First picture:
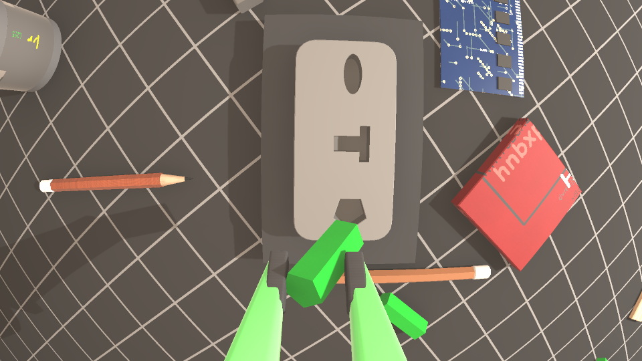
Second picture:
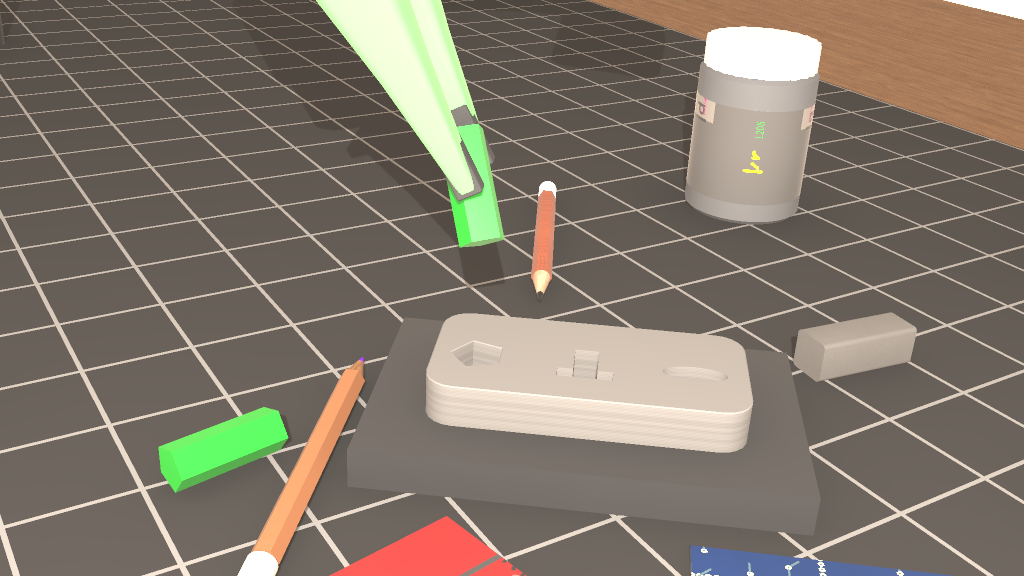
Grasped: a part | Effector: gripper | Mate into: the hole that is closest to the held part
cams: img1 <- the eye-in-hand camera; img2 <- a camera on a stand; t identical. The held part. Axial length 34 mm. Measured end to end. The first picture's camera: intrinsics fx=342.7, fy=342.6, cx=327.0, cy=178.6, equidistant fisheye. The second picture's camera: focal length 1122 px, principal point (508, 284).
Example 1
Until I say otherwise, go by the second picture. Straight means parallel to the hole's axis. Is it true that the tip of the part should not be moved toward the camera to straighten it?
Yes

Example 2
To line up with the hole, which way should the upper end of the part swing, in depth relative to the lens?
Toward the lens

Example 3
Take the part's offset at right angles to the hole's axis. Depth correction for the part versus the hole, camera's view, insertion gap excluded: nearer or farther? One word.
nearer

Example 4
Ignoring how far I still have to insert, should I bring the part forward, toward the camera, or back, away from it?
I should bring it forward.

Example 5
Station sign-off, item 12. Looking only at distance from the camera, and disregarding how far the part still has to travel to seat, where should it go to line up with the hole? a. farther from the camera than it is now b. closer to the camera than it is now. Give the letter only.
b

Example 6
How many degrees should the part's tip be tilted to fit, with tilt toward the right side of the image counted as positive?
-13°
